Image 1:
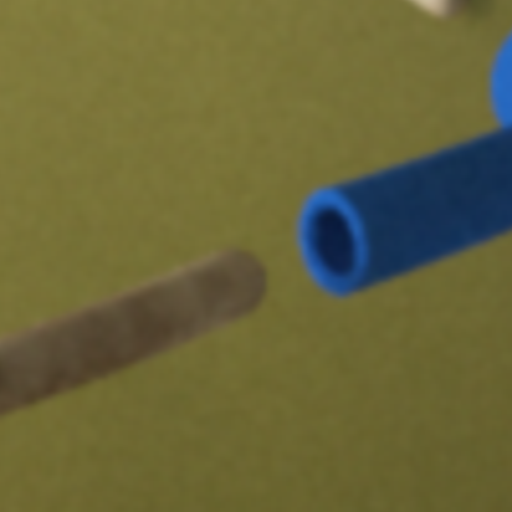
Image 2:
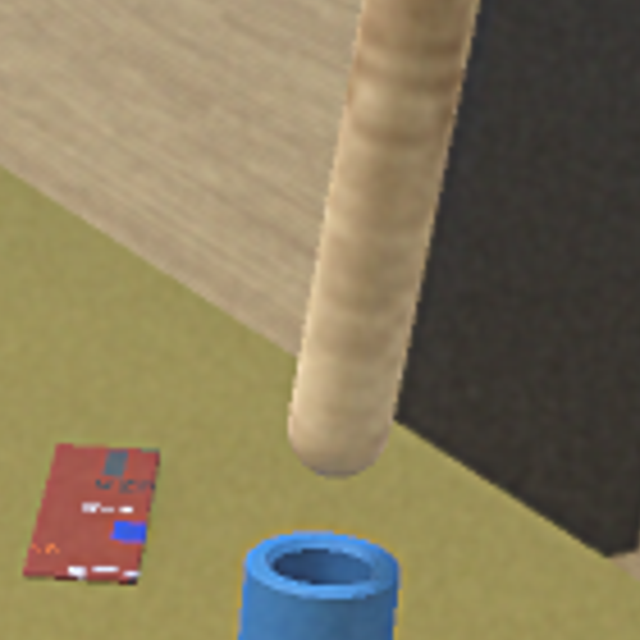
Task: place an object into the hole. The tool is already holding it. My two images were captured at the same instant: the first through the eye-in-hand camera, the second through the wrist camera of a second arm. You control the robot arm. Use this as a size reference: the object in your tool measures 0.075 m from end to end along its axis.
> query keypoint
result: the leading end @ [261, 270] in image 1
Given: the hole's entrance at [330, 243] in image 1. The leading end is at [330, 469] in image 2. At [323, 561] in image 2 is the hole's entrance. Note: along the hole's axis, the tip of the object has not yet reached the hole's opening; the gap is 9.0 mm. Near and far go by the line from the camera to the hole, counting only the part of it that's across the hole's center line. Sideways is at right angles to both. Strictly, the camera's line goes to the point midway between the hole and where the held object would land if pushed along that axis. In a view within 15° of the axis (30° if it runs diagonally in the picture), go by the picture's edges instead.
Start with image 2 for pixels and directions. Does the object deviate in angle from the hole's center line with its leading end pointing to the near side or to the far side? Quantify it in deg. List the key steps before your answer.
If it were straight, the object would be seen about 69° from end-on
It's seen about 60° from end-on
Its tail end leans 69 - 60 = 9° to the near side, so its leading end points to the far side
=> far side, 9°
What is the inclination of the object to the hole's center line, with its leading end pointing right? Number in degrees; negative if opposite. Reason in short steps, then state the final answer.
Leading end at [330, 469]
30 mm back along its center line: [396, 125]
If it were straight, that would be at [369, 101]
The difference has a component of 29.3 px right
At about 12.99 px/mm, that's 29.3 / 12.99 = 2.3 mm
Its tail end leans asin(2.3 / 30) = 4° that way, so its leading end points left
=> -4
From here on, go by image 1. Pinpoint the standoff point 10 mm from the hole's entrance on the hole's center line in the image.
[259, 266]
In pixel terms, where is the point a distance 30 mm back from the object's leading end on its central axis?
[19, 369]
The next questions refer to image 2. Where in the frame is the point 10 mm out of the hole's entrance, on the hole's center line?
[335, 450]
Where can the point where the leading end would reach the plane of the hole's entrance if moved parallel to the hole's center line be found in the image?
[320, 569]
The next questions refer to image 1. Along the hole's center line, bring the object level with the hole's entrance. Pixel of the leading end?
[324, 250]
